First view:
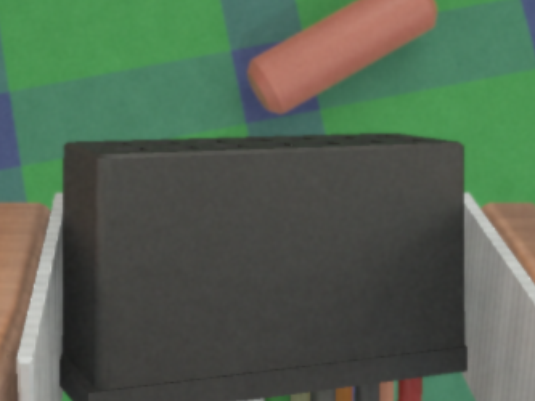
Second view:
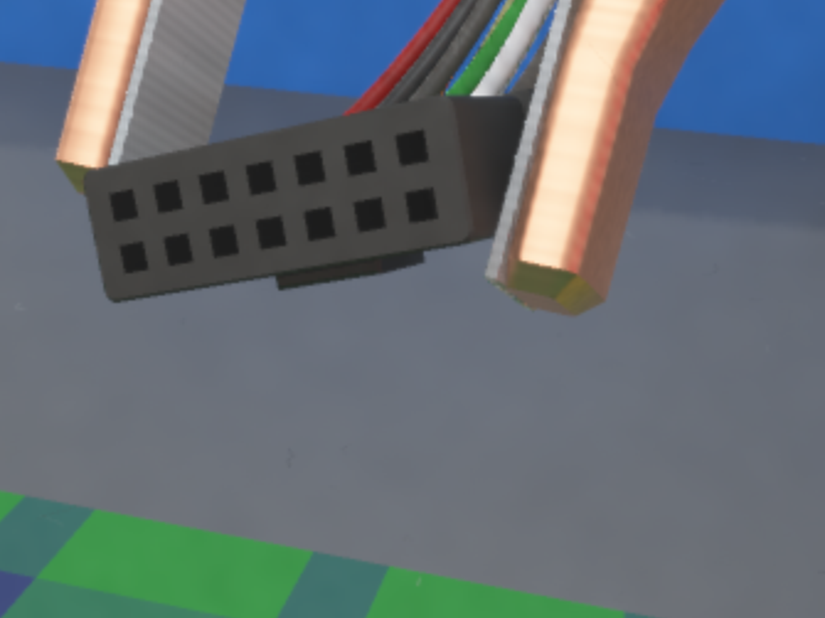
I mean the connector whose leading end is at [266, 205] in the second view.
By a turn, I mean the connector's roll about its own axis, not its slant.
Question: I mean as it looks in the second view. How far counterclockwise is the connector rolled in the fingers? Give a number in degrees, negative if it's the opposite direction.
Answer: 20
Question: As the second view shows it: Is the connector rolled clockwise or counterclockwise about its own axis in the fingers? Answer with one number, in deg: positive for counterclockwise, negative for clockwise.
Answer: 20
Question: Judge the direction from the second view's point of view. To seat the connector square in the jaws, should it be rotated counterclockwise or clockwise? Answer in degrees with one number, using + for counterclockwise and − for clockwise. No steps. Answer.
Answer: -20
